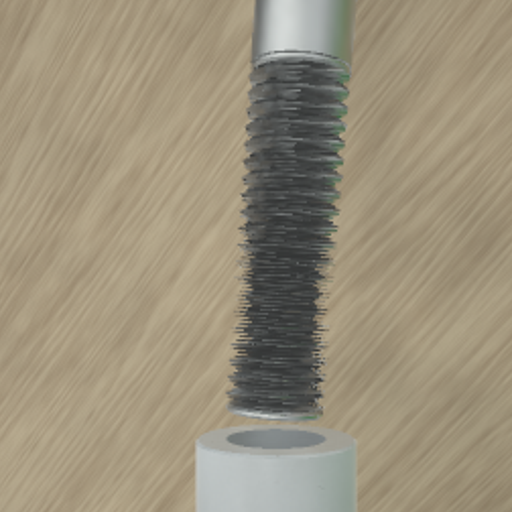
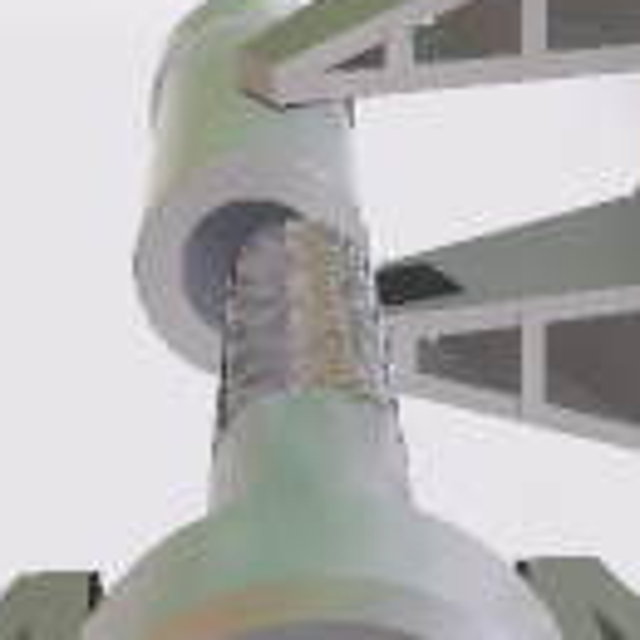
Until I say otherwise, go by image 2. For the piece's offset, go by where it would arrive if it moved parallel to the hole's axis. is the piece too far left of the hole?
no

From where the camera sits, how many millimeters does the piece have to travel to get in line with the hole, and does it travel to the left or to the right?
4.8 mm, to the left

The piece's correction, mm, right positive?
-4.8 mm

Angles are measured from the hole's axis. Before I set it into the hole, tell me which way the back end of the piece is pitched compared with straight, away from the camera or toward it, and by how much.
Toward the camera by 4°
